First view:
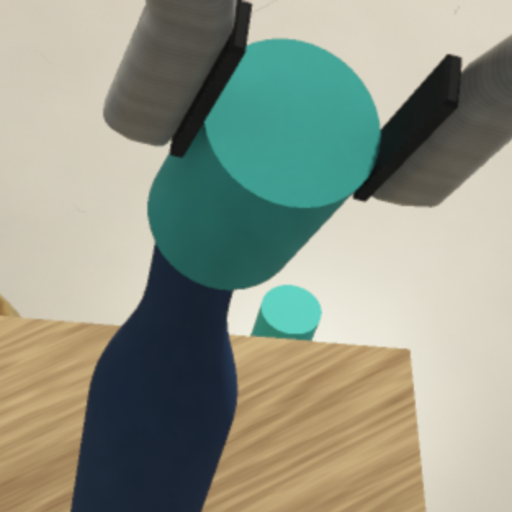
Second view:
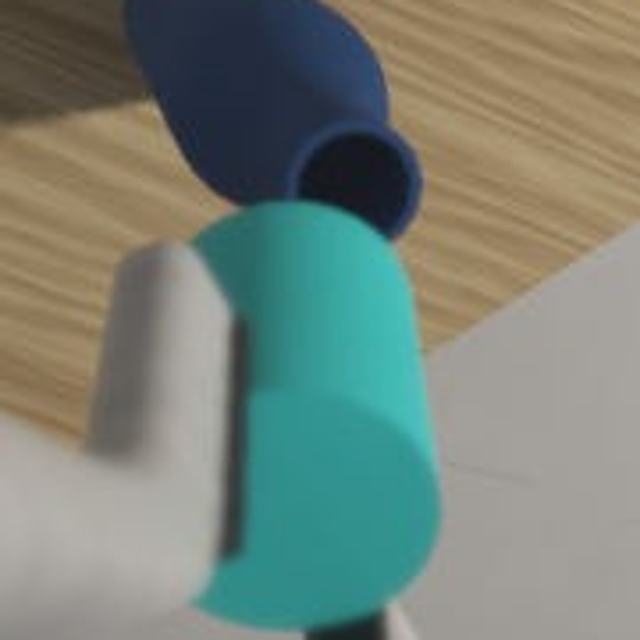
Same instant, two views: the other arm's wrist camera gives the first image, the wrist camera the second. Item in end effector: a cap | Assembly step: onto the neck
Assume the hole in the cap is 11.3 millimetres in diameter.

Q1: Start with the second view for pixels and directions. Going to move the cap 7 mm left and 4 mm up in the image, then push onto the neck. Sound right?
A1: No. That move goes the wrong way. Swing the cap's back end 9.1 degrees right and 14.8 degrees up in the image, pivoting on its leading end. Move the cap 7 mm right and 4 mm up in the image. Then push it straight on.
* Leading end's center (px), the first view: (223, 216)
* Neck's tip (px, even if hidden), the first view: (201, 239)
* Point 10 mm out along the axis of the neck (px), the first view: (216, 179)
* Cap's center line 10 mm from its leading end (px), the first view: (255, 172)
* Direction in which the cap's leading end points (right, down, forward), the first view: [-0.16, 0.22, 0.96]
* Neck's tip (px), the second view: (354, 189)
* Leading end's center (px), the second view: (287, 309)
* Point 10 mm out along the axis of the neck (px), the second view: (385, 224)
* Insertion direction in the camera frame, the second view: [-0.16, -0.18, 0.97]
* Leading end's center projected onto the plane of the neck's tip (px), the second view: (255, 250)
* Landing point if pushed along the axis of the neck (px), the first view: (201, 298)
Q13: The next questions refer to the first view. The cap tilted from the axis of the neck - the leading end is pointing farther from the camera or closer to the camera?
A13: Farther
